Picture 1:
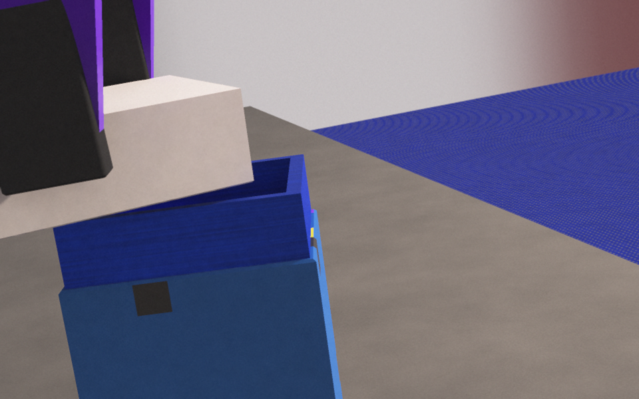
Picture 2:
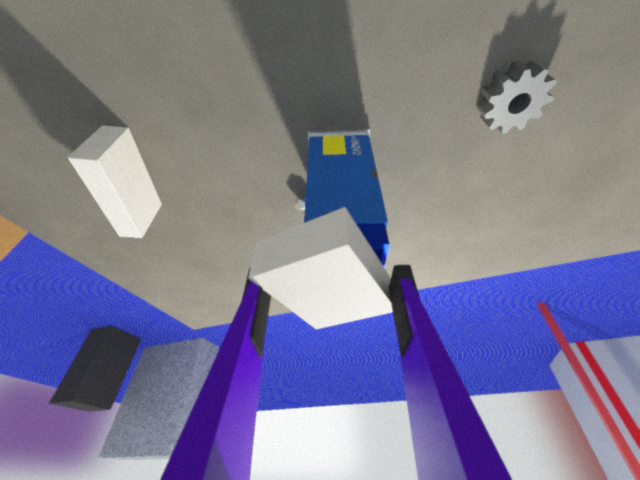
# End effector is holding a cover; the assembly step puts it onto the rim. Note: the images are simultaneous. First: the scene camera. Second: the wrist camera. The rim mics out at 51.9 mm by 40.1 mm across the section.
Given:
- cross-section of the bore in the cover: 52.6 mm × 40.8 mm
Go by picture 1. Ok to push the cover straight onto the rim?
Not yet. Roll the cover 27 degrees clockwise, as seen from its tail end. Move the cover 20.0 mm to the right and 5.6 mm away from the viewer. Then push it straight on.
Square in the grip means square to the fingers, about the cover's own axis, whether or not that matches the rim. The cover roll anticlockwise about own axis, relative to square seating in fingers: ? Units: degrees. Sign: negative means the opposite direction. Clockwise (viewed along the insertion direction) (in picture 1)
+27
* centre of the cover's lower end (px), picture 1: [94, 194]
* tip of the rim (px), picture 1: [187, 186]
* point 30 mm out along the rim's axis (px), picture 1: [165, 53]
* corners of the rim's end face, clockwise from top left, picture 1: [91, 181], [303, 154], [300, 193], [52, 225]
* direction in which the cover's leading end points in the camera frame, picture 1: [0.12, 0.96, 0.24]
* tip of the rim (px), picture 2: [345, 276]
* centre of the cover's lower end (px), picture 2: [328, 260]
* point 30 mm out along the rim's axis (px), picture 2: [349, 328]
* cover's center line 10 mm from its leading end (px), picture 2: [328, 277]
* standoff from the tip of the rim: 3.1 mm
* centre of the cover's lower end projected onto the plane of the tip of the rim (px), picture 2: [328, 255]
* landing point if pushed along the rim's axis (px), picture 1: [97, 207]
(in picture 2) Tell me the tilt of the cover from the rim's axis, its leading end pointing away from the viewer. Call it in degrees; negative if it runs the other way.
0
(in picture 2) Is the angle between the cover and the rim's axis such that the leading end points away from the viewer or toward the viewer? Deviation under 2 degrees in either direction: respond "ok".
ok
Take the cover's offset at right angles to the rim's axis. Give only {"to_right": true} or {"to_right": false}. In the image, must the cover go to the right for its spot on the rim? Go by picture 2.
{"to_right": true}
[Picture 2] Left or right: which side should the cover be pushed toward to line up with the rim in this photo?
right
